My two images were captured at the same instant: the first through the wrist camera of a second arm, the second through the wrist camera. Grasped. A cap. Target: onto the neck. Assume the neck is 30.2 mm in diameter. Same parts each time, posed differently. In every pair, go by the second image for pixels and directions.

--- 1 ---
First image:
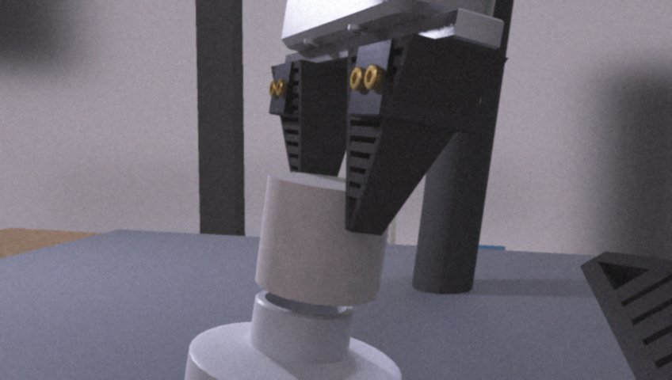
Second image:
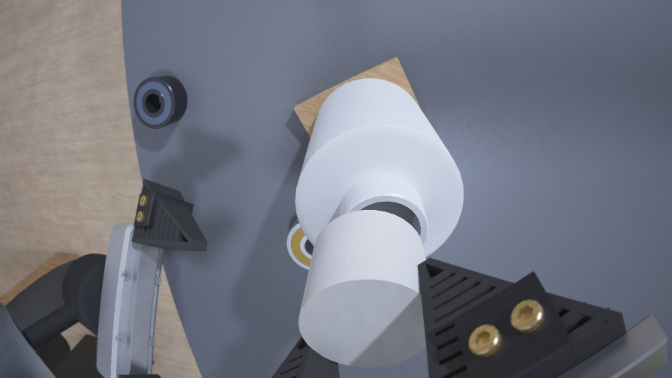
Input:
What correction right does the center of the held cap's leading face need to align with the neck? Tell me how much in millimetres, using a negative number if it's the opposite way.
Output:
5.9
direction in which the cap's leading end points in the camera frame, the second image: [0.08, -0.47, 0.88]

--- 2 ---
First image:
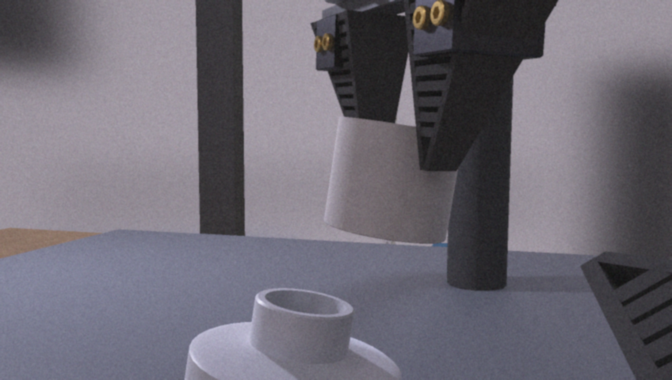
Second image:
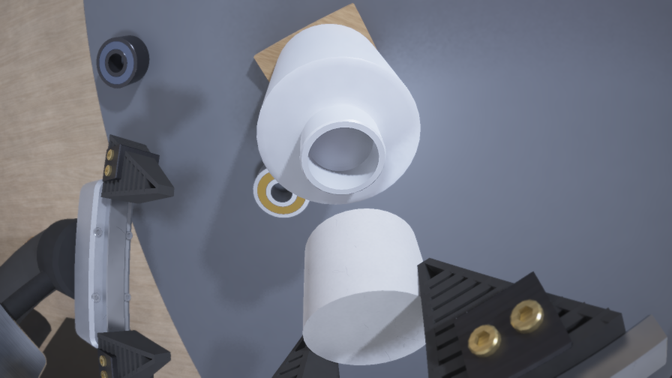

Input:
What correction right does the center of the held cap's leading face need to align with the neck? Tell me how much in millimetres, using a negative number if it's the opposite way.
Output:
-0.6
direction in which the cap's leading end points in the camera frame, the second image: [-0.04, -0.56, 0.83]

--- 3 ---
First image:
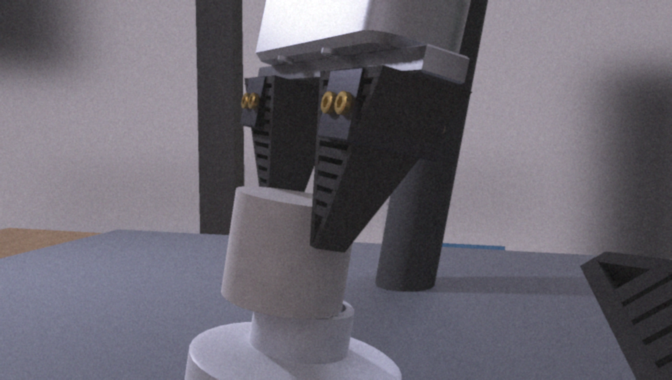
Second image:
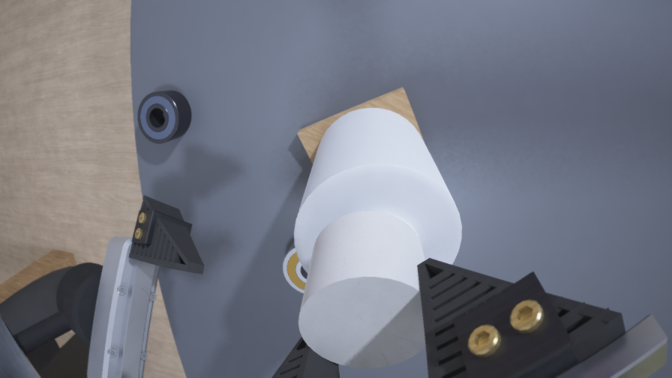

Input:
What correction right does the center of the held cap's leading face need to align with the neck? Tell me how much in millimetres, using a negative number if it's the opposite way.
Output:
4.1
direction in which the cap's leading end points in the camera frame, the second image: [0.07, -0.44, 0.90]
